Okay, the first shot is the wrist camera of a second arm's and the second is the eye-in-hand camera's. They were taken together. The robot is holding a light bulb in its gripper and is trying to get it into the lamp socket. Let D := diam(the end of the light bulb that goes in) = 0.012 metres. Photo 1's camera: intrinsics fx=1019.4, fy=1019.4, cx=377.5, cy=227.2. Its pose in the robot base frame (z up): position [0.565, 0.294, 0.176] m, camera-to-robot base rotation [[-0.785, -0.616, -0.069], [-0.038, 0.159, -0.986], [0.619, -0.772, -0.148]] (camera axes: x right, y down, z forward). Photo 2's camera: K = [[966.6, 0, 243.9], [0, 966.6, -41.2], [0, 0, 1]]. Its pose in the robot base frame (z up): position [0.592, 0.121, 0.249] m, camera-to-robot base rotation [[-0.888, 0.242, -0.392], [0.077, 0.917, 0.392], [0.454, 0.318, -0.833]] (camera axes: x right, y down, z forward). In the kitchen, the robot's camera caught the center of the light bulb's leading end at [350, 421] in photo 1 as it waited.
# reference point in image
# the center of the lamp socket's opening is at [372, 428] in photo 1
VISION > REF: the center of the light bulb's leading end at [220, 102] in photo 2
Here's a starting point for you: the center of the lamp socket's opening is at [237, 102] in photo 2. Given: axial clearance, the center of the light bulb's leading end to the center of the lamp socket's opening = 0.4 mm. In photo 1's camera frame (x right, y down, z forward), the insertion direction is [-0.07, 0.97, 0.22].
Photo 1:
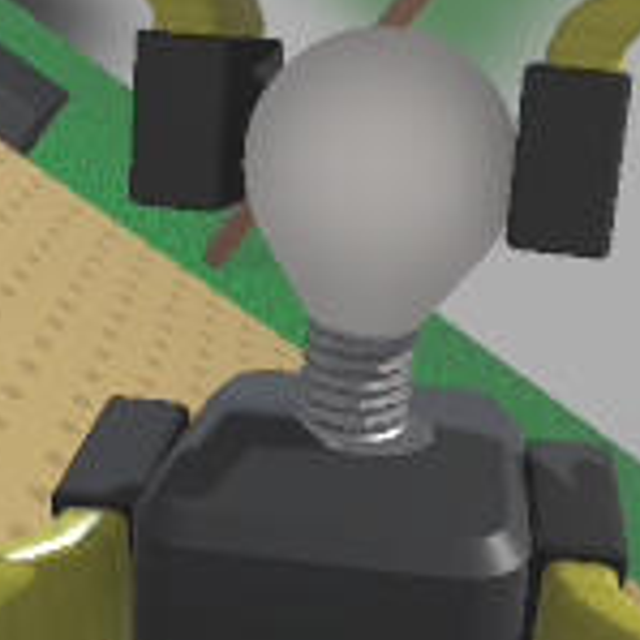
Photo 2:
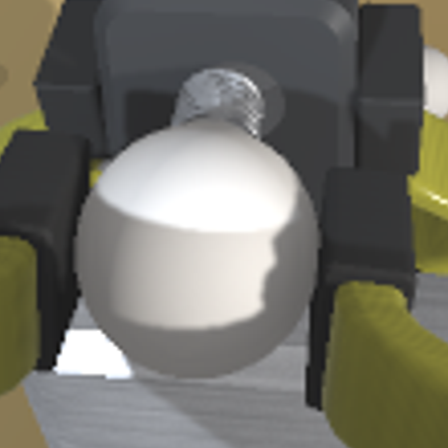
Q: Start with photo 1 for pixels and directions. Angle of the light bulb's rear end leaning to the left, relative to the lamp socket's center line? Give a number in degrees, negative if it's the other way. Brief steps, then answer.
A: Leading end at [350, 421]
30 mm back along its center line: [384, 143]
If it were straight, that would be at [368, 142]
The difference has a component of 15.4 px to the right
At about 10.03 px/mm, that's 15.4 / 10.03 = 1.5 mm
Its rear end leans asin(1.5 / 30) = 3° that way, so its leading end points to the left
Answer: -3
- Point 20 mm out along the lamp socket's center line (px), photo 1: [384, 245]
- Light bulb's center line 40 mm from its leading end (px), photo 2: [185, 333]
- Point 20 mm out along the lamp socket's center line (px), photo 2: [216, 199]
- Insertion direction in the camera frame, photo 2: [0.12, -0.45, 0.88]
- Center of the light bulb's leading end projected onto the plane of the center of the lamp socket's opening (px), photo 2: [221, 100]
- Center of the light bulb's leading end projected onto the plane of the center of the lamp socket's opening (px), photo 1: [350, 425]

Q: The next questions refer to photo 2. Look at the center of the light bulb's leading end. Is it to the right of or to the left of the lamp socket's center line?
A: Left

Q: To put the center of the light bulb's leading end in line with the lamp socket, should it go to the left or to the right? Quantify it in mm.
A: Right, 2.3 mm

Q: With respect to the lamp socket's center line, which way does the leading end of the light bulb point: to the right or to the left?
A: Left

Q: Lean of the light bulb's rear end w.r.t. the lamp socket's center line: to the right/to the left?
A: Right
